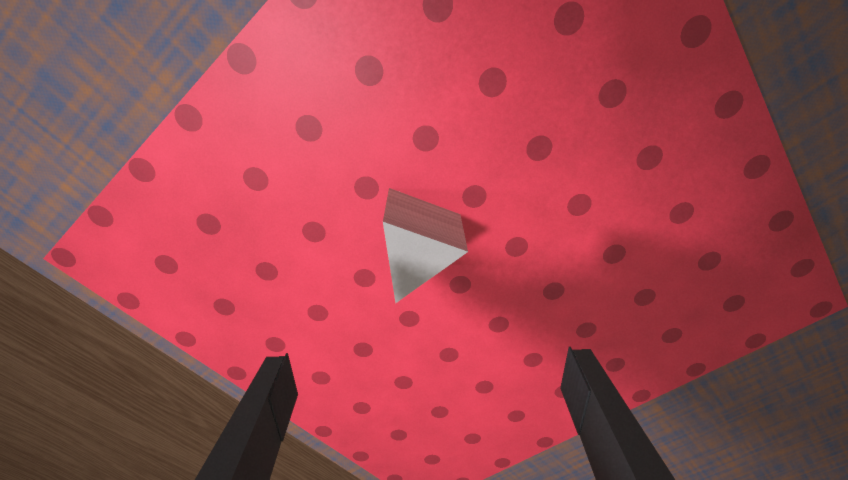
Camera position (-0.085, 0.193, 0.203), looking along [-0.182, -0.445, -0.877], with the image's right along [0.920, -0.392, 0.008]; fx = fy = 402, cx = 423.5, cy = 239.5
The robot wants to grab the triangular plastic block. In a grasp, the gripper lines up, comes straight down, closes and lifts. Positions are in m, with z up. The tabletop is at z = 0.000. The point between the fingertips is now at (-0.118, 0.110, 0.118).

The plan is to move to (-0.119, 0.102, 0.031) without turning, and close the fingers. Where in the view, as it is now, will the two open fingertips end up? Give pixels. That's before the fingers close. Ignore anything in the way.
(348, 248) and (509, 244)

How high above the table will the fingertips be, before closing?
0.031 m

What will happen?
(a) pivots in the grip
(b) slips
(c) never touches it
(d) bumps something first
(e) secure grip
e

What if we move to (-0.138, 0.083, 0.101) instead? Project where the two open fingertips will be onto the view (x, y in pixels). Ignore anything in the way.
(298, 399) and (513, 394)

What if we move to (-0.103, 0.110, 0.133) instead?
(328, 403) and (642, 396)
